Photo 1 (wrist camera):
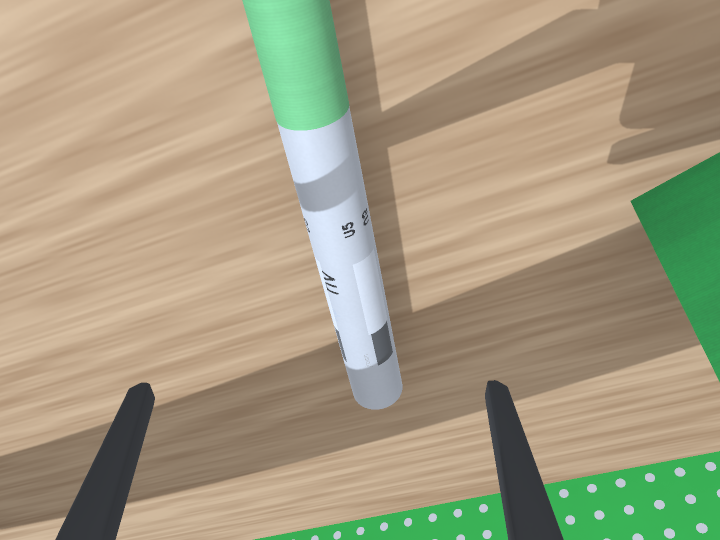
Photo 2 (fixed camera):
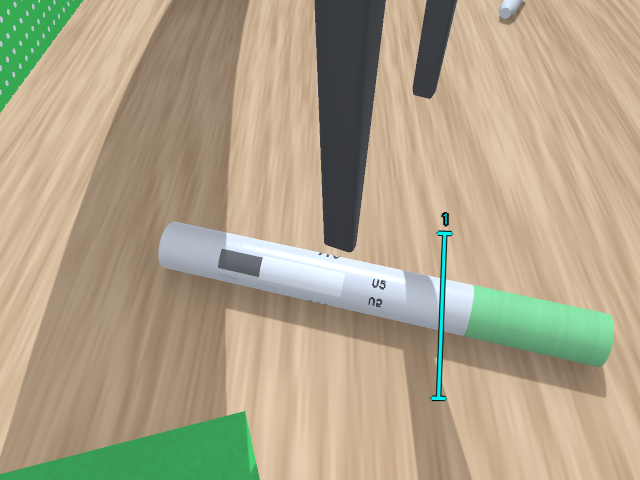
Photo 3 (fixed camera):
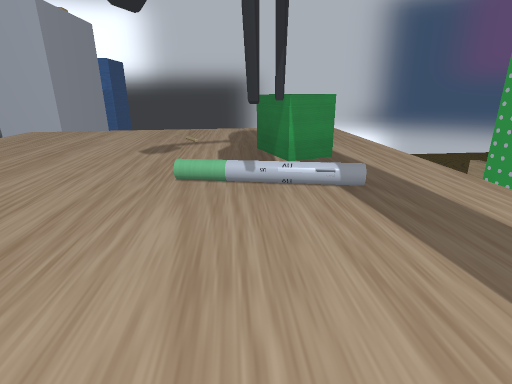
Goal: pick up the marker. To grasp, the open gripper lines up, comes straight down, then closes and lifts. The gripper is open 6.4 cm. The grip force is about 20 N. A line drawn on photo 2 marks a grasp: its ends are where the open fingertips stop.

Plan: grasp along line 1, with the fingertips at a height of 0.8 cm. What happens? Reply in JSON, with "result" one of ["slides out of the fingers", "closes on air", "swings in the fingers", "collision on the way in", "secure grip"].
{"result": "secure grip"}
